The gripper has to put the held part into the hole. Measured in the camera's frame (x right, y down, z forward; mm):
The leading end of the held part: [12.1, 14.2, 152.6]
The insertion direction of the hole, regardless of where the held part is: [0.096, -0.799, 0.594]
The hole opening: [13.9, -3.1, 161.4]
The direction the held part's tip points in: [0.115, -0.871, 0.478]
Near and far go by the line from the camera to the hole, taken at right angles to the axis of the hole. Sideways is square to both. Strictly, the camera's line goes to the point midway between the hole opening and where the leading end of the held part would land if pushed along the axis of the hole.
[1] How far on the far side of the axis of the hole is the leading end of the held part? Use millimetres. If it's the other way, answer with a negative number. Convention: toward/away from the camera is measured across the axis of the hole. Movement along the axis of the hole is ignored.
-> +3.3

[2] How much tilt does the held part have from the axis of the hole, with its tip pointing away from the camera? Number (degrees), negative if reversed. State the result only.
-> -8

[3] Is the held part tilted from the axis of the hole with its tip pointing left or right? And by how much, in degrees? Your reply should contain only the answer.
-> right, 1°
